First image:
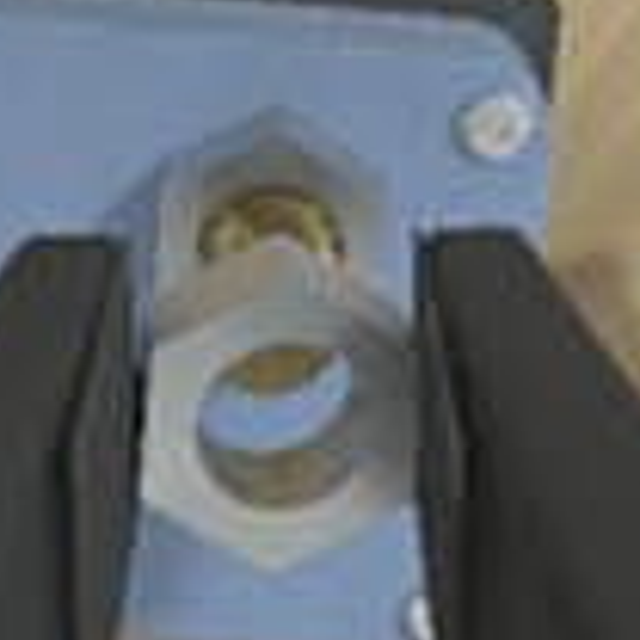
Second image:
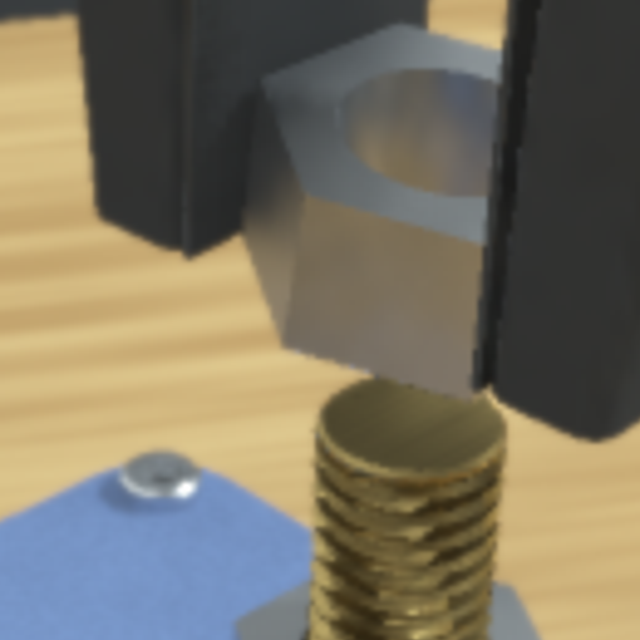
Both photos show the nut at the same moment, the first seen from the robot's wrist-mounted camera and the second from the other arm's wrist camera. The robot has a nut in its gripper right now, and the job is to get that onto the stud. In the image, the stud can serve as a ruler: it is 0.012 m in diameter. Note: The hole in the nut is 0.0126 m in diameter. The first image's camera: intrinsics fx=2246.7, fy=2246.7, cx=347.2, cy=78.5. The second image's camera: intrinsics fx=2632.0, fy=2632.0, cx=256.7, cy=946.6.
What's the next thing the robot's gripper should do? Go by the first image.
Tilt the nut's back end 8° left, pivoting on its leading end. Then guide it straight on.
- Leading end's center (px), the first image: (265, 372)
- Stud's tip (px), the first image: (268, 329)
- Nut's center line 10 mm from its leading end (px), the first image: (284, 426)
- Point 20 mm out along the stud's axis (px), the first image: (265, 432)
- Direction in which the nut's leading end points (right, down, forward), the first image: [-0.16, -0.25, 0.95]
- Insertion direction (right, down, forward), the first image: [-0.02, -0.25, 0.97]
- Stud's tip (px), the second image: (412, 421)
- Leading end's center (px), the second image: (420, 286)
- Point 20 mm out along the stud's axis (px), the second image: (432, 108)
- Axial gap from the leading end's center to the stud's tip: 9.0 mm
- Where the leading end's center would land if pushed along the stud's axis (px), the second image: (411, 420)
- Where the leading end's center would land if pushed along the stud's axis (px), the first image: (267, 329)
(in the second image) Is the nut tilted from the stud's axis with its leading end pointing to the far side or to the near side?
Far side
